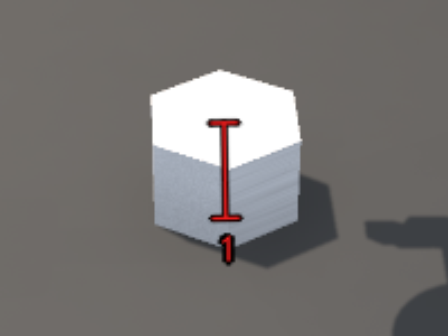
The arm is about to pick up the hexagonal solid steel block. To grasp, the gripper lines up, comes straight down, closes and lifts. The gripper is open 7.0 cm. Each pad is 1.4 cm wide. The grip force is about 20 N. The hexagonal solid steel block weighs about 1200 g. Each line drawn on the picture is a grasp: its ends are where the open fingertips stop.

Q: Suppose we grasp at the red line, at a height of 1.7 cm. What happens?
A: A finger hits the hexagonal solid steel block on the way in.
